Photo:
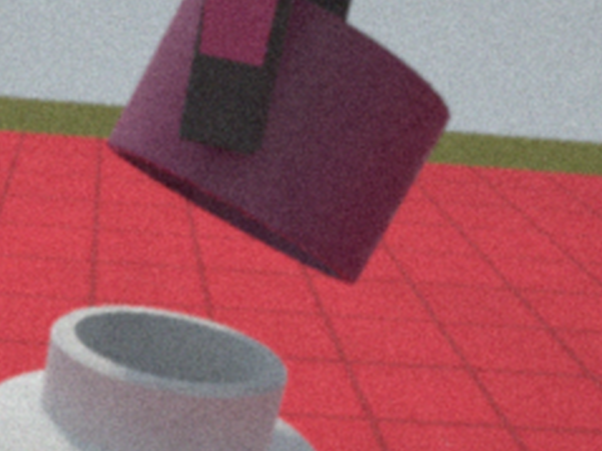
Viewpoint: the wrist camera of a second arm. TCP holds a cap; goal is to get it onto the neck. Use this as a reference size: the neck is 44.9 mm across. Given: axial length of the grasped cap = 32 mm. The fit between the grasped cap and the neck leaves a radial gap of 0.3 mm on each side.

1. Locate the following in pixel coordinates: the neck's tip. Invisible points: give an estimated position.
(171, 345)
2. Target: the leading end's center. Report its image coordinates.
(230, 216)
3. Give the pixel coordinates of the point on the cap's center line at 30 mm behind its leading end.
(315, 62)
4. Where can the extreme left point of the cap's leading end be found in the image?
(106, 146)
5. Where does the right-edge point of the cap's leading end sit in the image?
(353, 286)
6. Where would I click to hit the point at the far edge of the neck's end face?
(179, 313)
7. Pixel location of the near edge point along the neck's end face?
(161, 383)
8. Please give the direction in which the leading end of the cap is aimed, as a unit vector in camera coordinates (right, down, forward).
[-0.48, 0.86, 0.14]
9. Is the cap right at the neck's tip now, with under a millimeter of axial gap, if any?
No
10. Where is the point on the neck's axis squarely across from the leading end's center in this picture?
(199, 208)
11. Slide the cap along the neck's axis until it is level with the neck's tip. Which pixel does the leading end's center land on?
(201, 353)
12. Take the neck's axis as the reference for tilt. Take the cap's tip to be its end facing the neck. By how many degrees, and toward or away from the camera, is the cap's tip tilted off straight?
15 degrees, toward the camera.
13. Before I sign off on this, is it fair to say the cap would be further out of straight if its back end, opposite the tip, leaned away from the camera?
Yes
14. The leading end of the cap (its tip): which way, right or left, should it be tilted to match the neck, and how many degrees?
Right, 17°
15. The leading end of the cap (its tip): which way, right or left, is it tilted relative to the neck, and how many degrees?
Left, 17°
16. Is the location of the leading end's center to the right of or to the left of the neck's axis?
Right
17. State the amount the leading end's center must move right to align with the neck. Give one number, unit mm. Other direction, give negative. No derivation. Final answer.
-5.7
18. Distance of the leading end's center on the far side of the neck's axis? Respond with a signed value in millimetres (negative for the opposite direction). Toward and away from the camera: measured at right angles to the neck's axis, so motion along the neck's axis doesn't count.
-1.2
